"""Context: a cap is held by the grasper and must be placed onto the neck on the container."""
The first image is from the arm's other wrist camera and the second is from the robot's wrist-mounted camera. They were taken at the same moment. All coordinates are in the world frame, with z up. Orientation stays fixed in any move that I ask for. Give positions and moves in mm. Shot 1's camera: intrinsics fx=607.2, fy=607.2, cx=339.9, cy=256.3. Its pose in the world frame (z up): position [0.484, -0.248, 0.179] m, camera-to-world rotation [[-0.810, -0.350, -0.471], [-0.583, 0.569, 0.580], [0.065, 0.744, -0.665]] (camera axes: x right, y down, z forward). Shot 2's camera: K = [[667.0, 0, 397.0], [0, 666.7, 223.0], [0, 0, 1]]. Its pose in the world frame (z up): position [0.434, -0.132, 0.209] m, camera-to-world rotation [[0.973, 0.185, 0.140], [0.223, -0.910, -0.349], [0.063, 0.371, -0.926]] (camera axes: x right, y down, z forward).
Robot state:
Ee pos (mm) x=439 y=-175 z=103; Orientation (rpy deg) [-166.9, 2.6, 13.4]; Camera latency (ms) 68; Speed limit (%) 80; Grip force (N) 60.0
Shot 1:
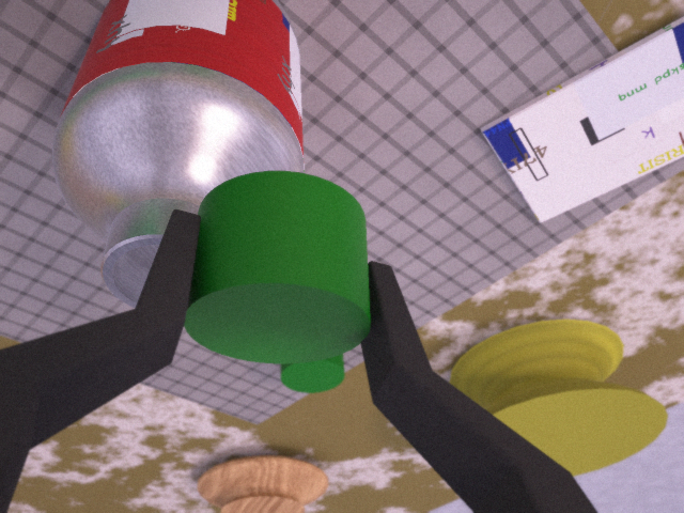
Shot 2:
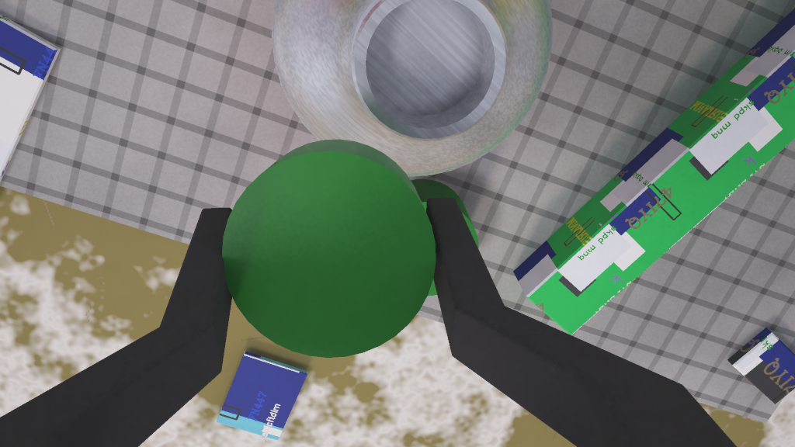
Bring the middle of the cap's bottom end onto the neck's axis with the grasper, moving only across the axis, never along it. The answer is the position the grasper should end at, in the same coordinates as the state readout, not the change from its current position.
x=449 y=-144 z=103
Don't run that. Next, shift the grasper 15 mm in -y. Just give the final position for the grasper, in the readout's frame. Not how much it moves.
x=439 y=-190 z=103
